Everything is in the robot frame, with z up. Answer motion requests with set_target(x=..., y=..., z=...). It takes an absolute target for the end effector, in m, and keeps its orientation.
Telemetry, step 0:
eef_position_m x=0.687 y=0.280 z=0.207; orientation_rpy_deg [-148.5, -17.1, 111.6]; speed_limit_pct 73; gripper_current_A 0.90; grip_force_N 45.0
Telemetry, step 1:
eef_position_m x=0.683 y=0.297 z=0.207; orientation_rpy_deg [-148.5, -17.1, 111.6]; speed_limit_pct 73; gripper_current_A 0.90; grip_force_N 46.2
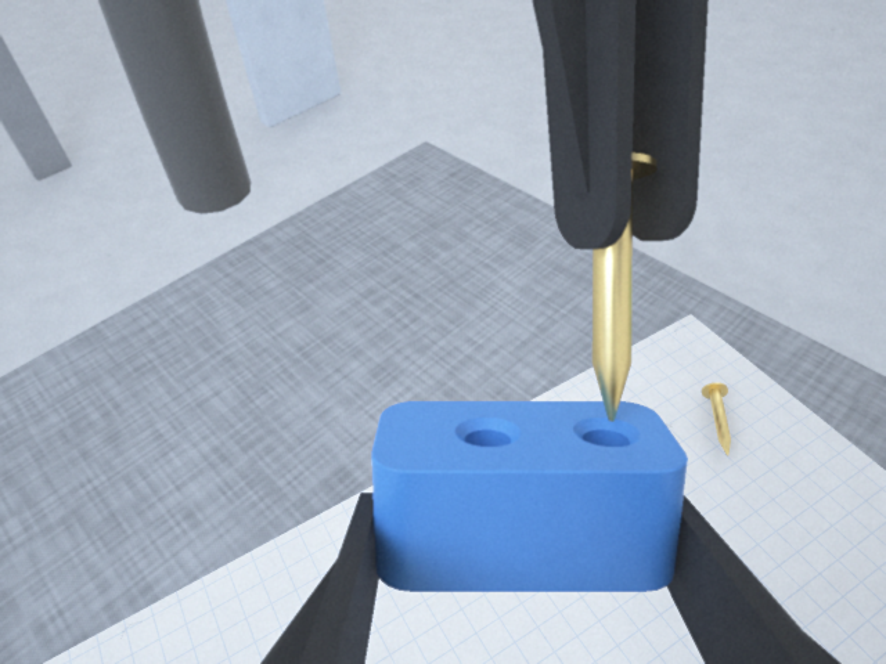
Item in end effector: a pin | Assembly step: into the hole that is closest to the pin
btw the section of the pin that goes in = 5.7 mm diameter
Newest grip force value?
46.2 N
